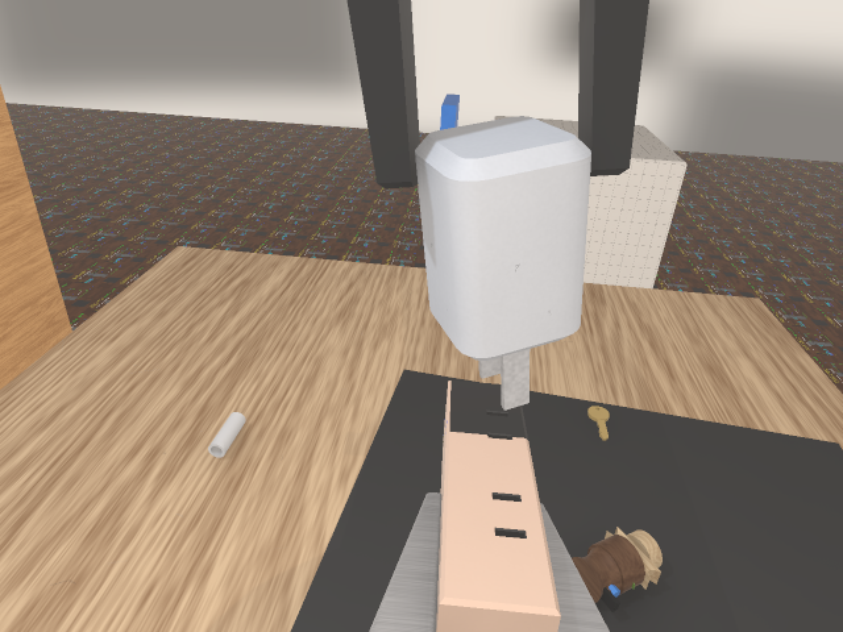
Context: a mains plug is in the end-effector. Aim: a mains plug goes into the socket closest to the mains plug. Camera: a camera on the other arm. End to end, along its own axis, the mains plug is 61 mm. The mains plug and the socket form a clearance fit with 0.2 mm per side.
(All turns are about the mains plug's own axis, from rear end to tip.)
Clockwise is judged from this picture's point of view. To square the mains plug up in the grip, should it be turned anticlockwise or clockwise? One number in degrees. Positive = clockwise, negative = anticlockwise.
24

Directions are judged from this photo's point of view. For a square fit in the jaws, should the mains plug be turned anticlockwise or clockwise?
Clockwise

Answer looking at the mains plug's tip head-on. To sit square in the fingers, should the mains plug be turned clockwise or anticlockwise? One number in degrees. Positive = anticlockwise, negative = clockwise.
24
